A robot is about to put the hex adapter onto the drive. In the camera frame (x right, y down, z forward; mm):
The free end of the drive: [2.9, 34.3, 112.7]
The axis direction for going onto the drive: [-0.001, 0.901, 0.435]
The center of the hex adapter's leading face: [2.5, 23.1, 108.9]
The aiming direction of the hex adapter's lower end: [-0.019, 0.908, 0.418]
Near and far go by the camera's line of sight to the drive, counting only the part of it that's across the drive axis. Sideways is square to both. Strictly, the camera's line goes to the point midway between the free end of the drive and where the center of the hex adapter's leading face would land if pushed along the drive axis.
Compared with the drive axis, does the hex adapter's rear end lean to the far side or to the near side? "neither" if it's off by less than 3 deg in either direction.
neither
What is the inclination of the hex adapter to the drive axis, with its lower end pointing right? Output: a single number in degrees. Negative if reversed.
-1
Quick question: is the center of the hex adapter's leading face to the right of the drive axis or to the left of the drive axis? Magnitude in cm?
0.0 cm
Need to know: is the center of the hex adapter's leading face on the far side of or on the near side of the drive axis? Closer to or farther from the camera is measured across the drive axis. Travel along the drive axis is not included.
Far side
